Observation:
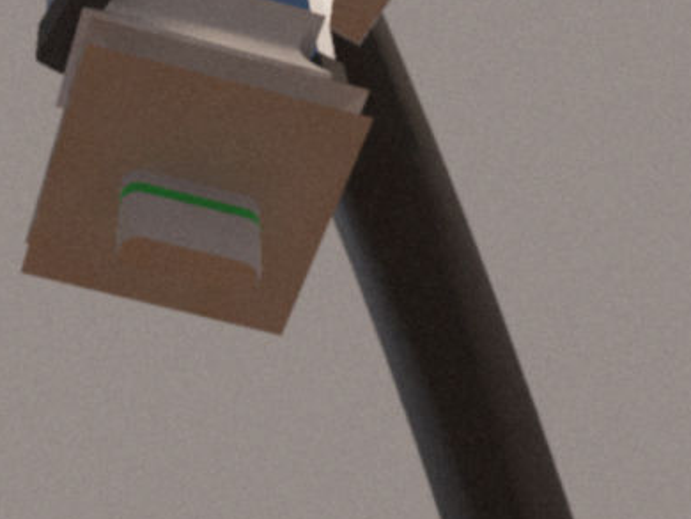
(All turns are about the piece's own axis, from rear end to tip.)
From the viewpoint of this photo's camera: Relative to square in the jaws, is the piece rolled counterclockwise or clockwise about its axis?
Counterclockwise
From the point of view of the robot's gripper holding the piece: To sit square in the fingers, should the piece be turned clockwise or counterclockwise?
Counterclockwise
